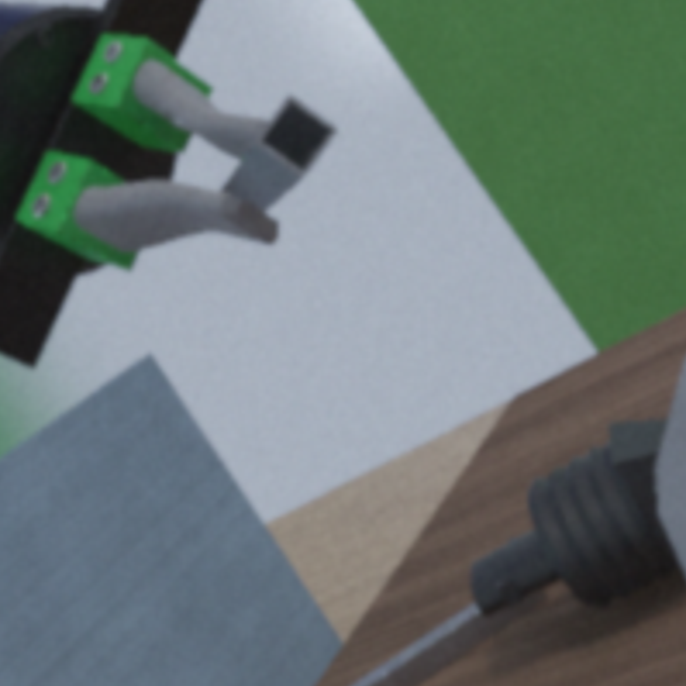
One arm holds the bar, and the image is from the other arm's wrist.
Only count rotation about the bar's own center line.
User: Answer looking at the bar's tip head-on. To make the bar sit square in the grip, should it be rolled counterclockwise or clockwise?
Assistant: counterclockwise

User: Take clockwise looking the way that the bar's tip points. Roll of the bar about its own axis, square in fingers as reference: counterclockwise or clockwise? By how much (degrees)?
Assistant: counterclockwise, 12°

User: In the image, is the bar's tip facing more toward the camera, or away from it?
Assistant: toward

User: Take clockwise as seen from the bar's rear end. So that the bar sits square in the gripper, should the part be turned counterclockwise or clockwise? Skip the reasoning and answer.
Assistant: clockwise
